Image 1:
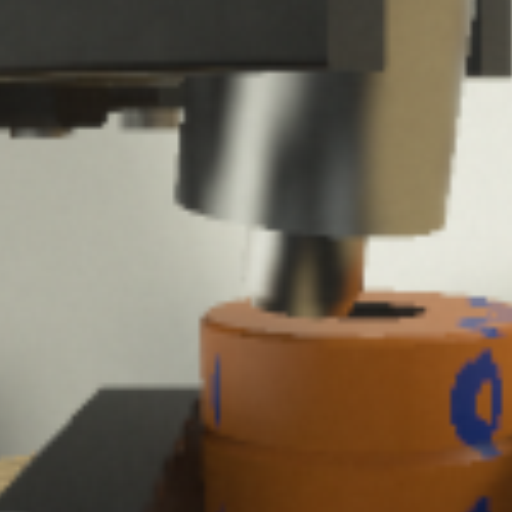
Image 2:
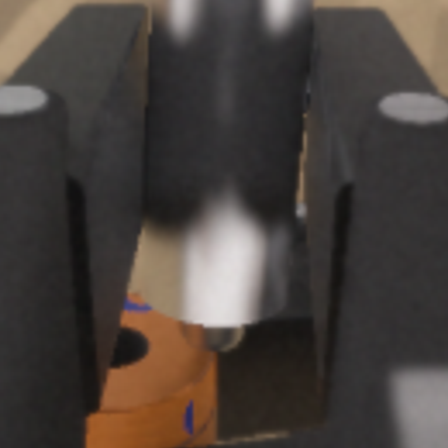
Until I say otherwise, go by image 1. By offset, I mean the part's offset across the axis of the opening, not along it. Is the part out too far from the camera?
No
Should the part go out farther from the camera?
Yes
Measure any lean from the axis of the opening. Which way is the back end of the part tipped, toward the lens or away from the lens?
Toward the lens
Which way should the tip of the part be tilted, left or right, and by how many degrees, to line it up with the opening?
Right, 6 degrees
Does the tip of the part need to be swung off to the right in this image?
Yes.
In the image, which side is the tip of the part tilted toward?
Left
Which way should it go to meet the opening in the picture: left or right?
Right
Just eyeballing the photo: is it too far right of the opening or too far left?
It's too far left.
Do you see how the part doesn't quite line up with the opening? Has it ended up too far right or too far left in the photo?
It's ended up too far left.
